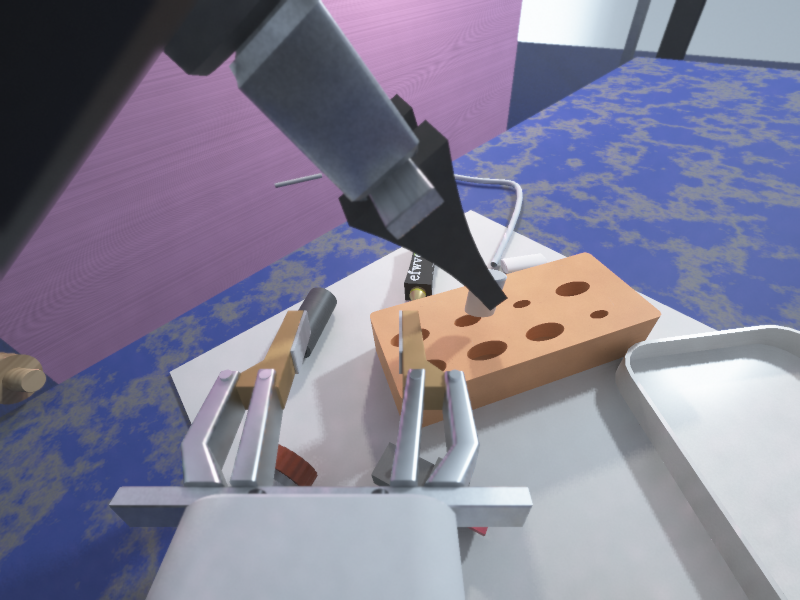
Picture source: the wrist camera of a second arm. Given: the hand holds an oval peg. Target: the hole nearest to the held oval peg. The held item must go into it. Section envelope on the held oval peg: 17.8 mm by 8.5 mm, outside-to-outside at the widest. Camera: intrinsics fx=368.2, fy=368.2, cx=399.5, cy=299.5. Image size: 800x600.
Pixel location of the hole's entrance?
(467, 320)
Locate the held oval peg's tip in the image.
(478, 311)
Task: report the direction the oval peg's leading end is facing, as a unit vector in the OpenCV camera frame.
[0.02, 0.56, 0.83]
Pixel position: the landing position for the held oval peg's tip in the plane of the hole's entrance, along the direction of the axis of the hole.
(477, 325)
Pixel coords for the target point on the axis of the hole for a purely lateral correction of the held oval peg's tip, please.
(468, 306)
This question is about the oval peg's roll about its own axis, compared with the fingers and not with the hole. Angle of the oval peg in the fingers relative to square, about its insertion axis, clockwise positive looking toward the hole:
+25.7°
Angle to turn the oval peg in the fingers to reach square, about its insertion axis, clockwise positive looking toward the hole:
-25.7°
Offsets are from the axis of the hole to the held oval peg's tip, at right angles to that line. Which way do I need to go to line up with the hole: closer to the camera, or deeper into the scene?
Deeper into the scene.
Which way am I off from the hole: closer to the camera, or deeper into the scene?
Closer to the camera.
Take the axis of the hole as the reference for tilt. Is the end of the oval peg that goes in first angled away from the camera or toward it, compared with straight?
away
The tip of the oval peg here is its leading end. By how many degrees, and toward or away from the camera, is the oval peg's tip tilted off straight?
11.6 degrees, away from the camera.
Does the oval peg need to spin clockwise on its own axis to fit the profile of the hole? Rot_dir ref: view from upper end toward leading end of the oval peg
No
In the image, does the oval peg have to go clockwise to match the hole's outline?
No.
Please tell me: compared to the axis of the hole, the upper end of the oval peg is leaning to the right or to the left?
Right
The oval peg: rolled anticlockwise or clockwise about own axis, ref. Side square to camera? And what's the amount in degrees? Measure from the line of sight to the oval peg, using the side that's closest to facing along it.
Anticlockwise, 12.3°
